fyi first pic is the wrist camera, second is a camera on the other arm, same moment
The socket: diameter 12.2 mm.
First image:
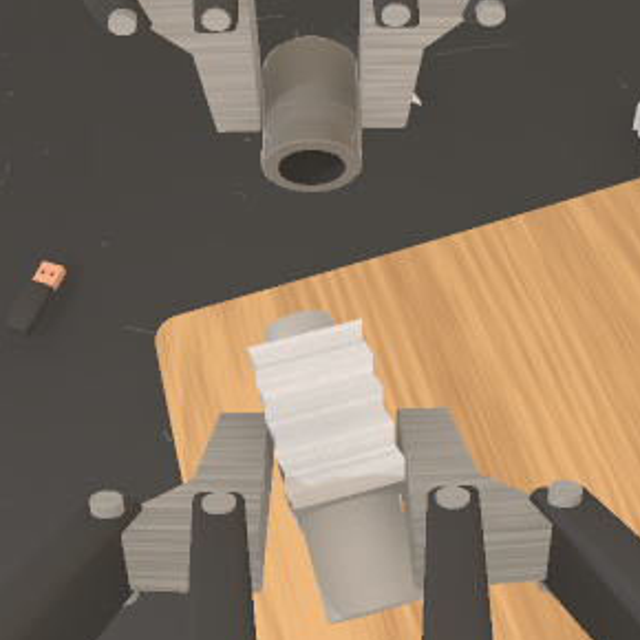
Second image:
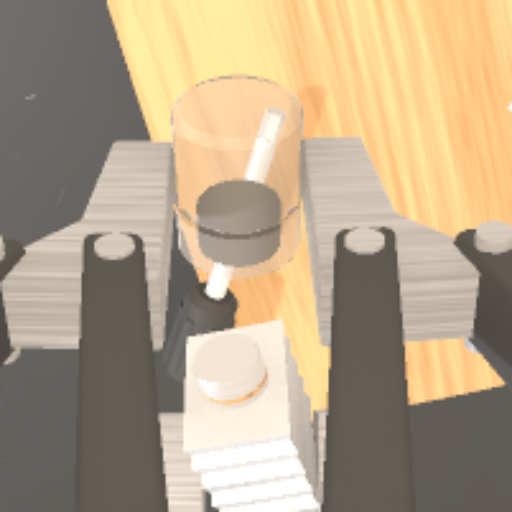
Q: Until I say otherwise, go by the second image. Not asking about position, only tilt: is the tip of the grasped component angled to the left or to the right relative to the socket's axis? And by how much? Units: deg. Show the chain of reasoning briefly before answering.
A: Tip at (224, 357)
30 mm back along its center line: (267, 459)
If it were straight, that would be at (228, 463)
The difference has a component of 39.2 px to the right
At about 5.43 px/mm, that's 39.2 / 5.43 = 7.2 mm
Its back end leans asin(7.2 / 30) = 14° that way, so its tip points to the left
Final answer: 14° left
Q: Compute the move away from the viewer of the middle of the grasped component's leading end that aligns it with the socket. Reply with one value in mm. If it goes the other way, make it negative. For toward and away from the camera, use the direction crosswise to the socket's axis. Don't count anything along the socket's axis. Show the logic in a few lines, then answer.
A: The second image: tip at (224, 357), socket at (239, 239)
The first image: tip at (297, 325), socket at (311, 168)
Let g be the gap along the axis, d the offset away from the second image's camera, and s the offset to the right in the second image
s ≈ -2.8 mm
In the second image it looks 20.1 mm out along the axis: 0.76 g - 0.65 d - 0.01 s = 20.1
In the first image it looks 26.1 mm out along the axis: 0.86 g + 0.52 d = 26.1
Solving: g = 28.7 mm, d = 2.7 mm
Final answer: -2.7
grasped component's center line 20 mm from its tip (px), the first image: (328, 437)
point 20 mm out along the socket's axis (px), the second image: (241, 333)
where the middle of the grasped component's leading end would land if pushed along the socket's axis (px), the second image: (220, 228)
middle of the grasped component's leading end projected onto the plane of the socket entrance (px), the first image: (296, 176)
